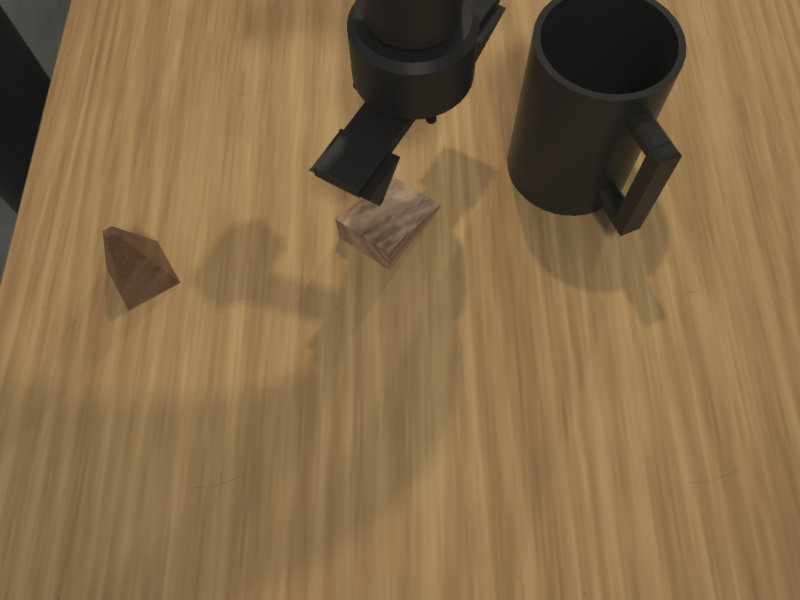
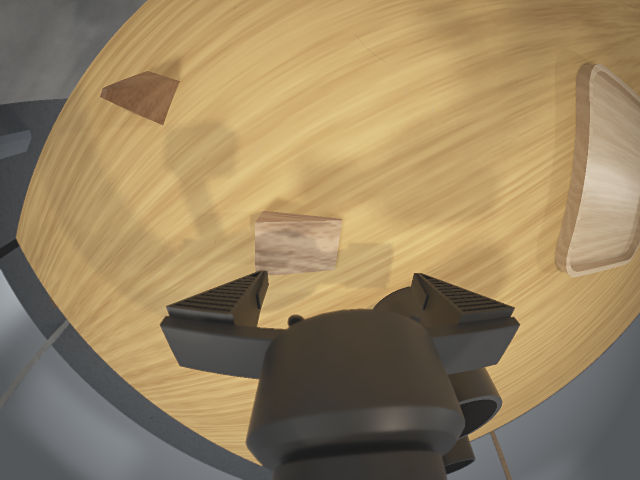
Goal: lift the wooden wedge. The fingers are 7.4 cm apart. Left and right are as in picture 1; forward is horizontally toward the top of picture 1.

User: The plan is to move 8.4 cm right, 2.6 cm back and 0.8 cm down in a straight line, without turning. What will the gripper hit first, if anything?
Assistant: The mug
